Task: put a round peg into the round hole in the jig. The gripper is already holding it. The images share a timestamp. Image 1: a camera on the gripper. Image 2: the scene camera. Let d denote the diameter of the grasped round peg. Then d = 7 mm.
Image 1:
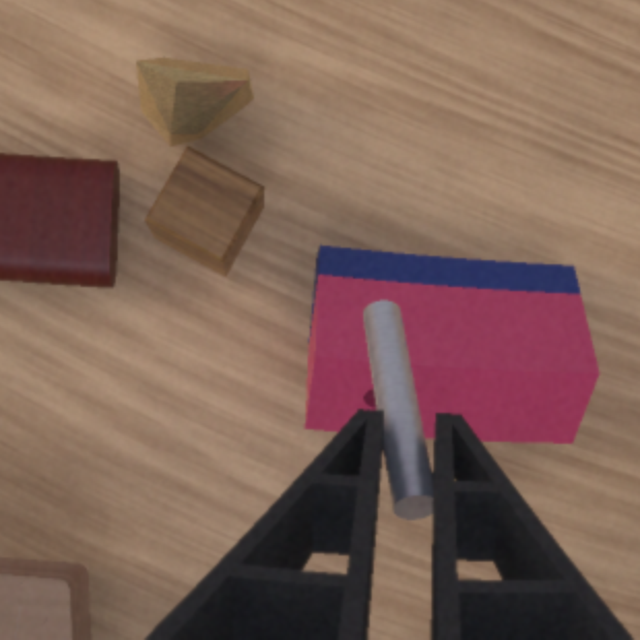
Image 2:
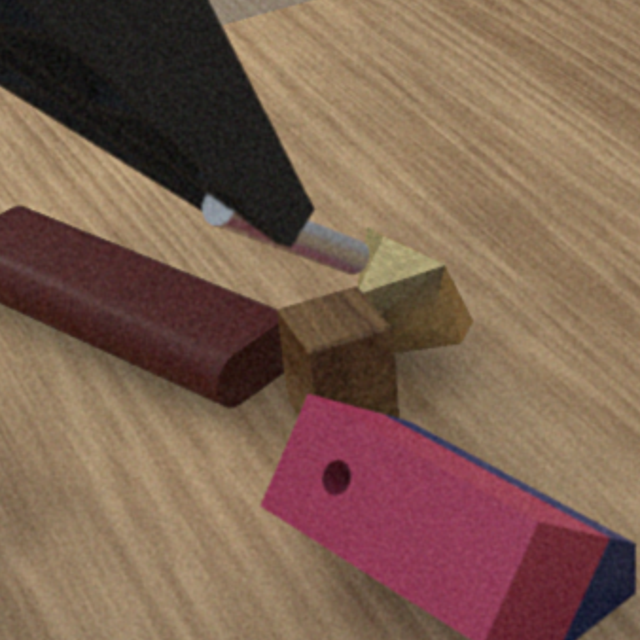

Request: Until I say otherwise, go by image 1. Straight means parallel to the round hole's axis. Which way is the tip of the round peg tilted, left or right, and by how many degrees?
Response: Left, 6 degrees
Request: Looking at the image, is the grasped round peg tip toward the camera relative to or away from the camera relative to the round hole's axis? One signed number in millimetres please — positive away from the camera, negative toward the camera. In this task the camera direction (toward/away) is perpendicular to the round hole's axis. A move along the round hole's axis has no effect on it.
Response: -42.6
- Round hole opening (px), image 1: (380, 398)
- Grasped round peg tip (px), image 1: (381, 313)
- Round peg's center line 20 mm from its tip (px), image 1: (395, 393)
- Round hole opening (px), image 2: (336, 477)
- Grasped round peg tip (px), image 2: (354, 257)
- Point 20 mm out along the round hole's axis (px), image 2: (273, 463)
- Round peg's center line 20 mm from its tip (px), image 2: (296, 235)
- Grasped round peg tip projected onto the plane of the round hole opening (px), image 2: (401, 274)
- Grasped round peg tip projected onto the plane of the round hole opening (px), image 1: (380, 258)
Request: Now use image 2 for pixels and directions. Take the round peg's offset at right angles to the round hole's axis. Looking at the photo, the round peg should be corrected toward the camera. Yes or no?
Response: No
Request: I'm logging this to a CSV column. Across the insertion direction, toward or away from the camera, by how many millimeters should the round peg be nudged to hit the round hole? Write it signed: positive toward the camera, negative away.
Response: -1.2
